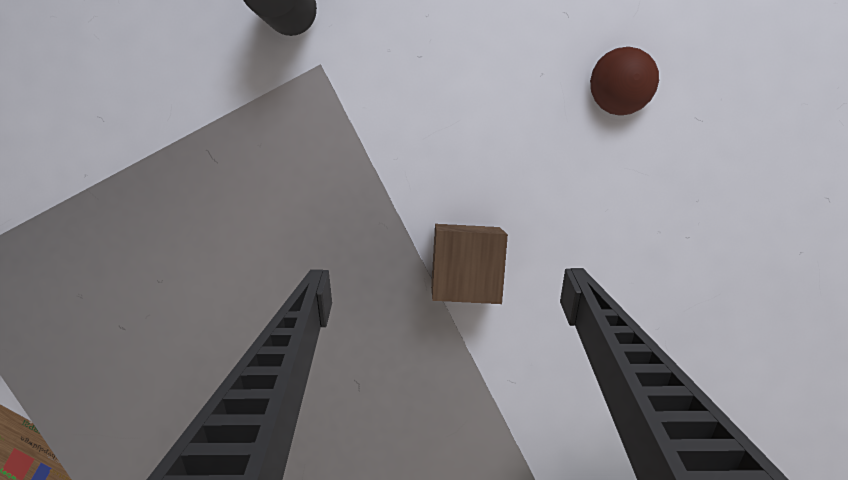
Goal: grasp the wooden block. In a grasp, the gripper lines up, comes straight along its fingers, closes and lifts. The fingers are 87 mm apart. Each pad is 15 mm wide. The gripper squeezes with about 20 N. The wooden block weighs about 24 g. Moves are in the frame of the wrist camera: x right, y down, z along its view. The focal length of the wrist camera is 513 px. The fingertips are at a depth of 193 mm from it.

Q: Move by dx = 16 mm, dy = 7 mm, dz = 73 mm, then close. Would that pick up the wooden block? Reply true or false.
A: false

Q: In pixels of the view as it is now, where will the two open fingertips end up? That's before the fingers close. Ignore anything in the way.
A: [387, 286] and [554, 285]
